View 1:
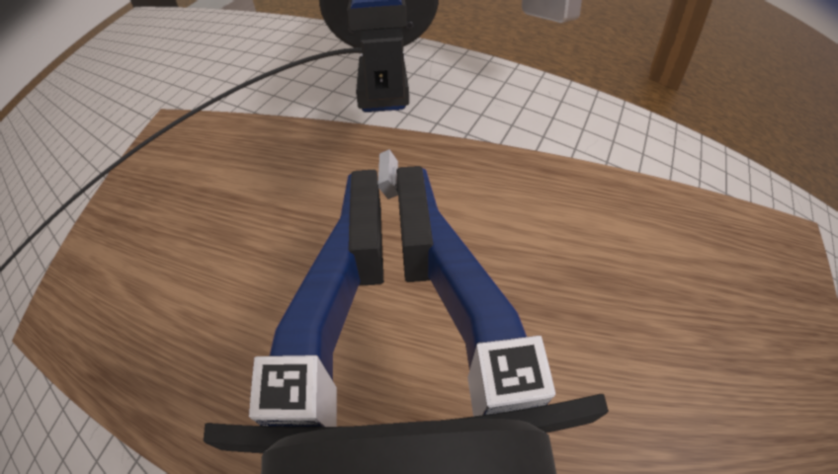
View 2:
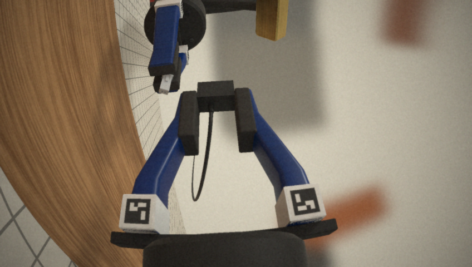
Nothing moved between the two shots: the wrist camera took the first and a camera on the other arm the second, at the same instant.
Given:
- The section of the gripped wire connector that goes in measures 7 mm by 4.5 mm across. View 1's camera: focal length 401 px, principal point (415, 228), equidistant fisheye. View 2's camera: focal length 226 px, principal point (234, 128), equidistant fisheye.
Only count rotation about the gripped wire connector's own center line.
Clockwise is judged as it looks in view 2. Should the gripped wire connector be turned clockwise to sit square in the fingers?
no
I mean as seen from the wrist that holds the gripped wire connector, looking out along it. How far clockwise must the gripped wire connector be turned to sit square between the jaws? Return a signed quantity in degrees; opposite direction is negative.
26
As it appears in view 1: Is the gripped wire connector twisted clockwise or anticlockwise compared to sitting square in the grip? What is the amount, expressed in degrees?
anticlockwise, 26°
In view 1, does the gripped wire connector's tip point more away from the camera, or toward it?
away
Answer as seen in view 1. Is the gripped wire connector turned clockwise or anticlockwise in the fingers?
anticlockwise
